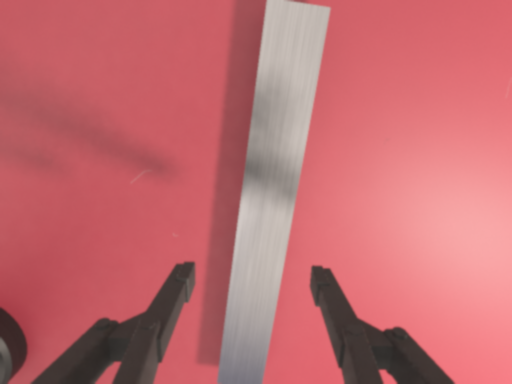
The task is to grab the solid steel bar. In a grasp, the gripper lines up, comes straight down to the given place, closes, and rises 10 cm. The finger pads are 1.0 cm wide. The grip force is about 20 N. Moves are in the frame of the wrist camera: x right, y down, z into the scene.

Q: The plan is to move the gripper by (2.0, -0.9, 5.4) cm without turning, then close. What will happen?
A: The fingers miss it, and close on air.
